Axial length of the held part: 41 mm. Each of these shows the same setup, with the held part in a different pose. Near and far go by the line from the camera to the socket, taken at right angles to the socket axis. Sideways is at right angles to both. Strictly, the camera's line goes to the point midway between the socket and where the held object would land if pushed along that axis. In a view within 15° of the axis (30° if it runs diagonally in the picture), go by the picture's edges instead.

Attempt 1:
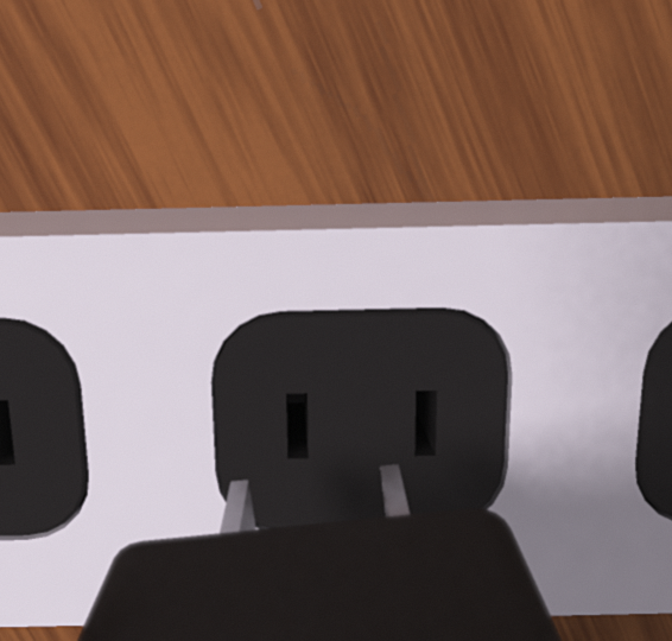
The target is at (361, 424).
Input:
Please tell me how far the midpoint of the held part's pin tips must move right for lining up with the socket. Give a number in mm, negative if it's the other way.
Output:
5

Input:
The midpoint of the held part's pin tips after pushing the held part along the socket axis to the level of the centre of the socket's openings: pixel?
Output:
(313, 448)

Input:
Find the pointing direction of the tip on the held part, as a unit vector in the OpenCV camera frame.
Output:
[0.04, -0.25, 0.97]

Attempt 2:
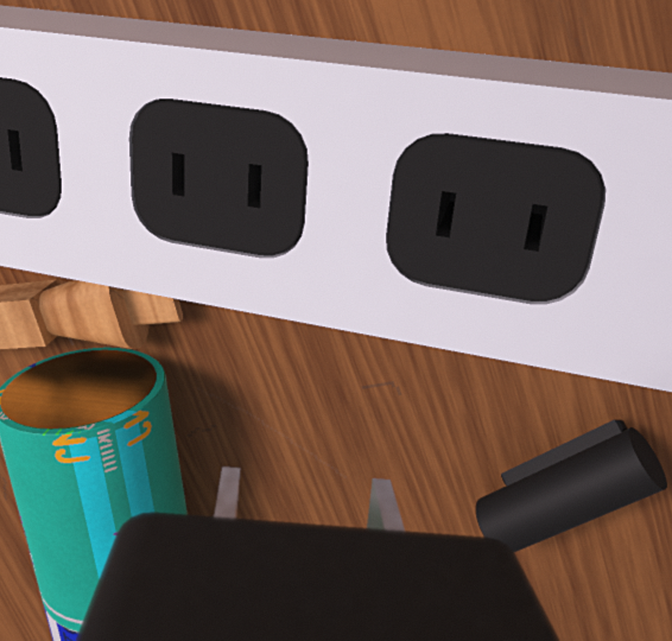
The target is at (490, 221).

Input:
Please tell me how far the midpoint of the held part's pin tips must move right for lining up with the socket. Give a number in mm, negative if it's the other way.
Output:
8

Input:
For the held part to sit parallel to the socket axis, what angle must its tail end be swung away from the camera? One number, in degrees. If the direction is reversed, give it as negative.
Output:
17

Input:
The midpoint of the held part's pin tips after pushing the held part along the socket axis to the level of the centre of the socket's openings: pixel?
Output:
(420, 244)

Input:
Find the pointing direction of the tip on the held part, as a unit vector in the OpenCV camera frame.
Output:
[0.00, -0.25, 0.97]

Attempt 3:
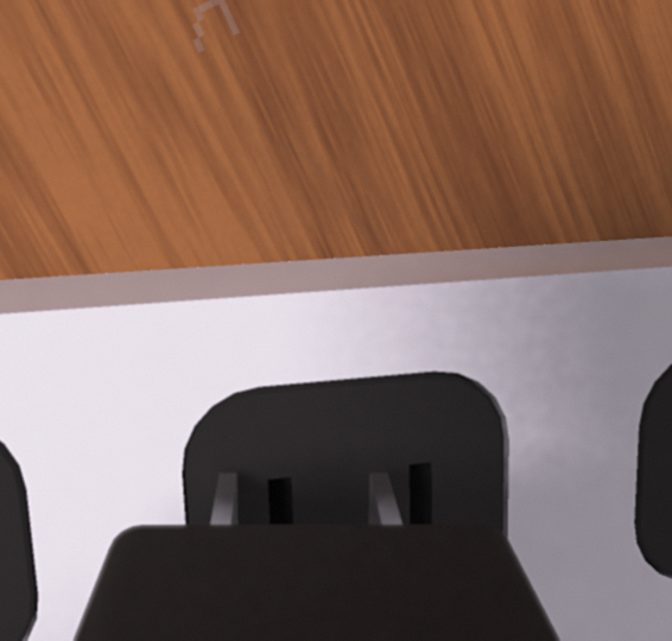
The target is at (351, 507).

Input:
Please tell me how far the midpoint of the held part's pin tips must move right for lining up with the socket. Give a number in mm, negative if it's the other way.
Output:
4

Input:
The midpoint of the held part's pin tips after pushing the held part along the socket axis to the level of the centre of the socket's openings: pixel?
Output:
(300, 498)

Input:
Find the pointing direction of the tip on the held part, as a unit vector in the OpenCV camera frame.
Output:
[0.00, -0.25, 0.97]

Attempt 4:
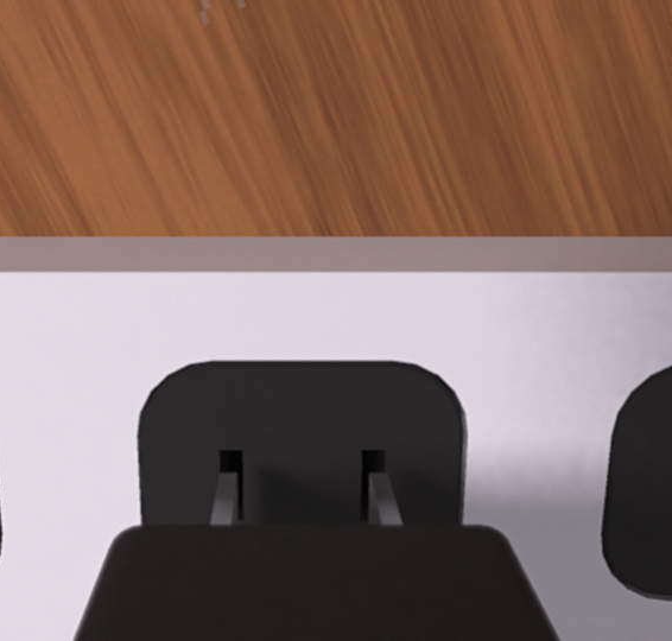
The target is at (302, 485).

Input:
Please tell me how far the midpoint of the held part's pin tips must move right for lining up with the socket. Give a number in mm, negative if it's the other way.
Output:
0

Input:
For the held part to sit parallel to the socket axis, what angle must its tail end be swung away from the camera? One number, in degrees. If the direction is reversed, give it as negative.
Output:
0

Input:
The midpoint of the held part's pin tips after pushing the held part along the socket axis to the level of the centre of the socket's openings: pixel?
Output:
(302, 485)

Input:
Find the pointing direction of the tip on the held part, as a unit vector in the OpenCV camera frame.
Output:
[0.00, -0.25, 0.97]

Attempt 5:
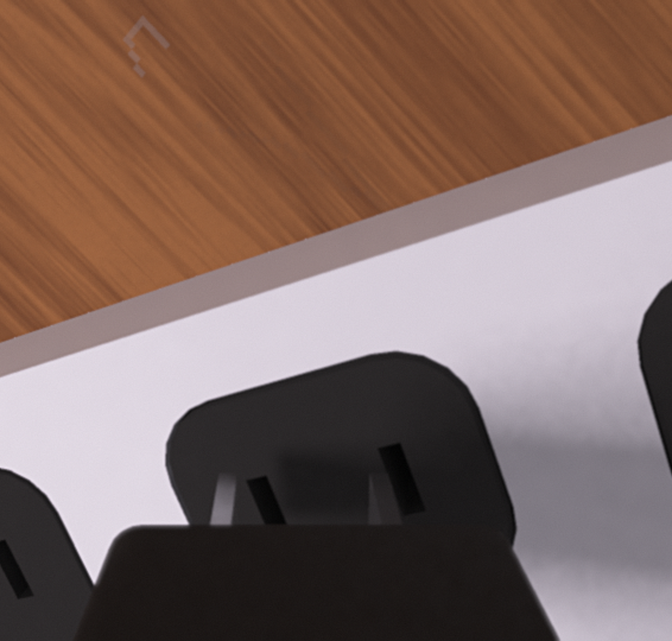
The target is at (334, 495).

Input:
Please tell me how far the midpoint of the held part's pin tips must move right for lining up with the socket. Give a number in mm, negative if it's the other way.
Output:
2

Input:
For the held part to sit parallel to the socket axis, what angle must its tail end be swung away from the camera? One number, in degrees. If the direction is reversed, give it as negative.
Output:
8

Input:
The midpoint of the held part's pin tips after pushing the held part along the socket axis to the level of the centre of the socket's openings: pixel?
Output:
(310, 485)

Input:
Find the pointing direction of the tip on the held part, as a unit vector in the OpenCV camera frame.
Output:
[0.00, -0.25, 0.97]

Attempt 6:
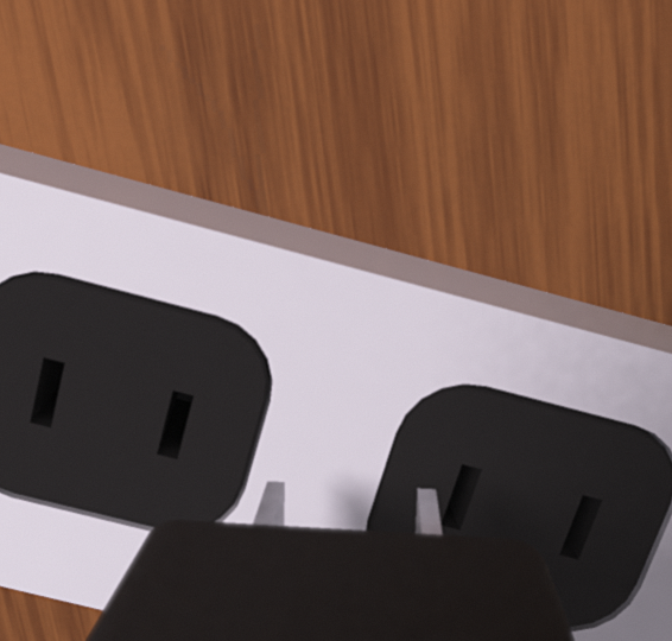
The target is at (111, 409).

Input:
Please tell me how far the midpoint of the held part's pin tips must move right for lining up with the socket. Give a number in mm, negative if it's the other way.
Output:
-23

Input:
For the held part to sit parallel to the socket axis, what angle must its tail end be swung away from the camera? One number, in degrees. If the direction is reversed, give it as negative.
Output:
1

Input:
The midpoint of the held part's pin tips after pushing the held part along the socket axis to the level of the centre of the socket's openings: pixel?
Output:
(341, 462)

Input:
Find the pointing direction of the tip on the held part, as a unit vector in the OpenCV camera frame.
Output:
[0.12, -0.21, 0.97]

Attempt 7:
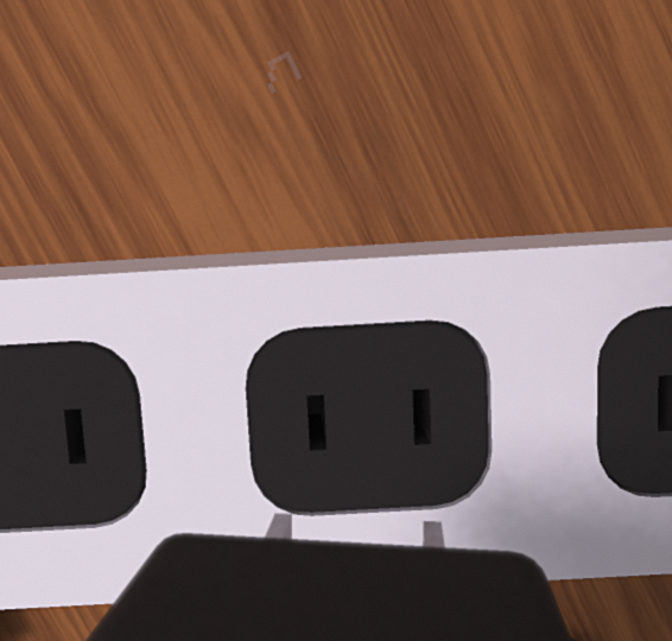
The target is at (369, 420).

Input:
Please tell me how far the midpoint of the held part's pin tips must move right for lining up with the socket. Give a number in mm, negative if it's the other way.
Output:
5

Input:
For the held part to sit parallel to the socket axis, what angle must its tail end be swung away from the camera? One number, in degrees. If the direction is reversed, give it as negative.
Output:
5

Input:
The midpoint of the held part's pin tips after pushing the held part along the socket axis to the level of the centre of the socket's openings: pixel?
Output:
(336, 444)

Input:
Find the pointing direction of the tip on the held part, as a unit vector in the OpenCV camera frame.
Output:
[0.14, -0.12, 0.98]

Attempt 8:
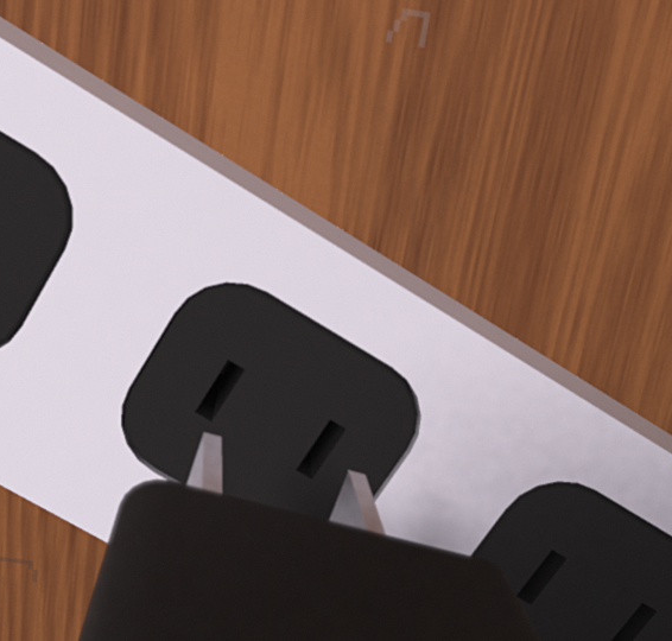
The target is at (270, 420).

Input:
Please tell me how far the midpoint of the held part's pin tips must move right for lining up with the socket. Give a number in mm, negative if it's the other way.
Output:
0

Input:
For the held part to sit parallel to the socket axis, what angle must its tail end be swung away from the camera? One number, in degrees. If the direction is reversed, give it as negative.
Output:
-4

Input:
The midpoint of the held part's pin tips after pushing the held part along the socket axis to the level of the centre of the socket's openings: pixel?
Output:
(275, 406)

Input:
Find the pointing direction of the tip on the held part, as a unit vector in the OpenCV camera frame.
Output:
[-0.07, -0.32, 0.95]
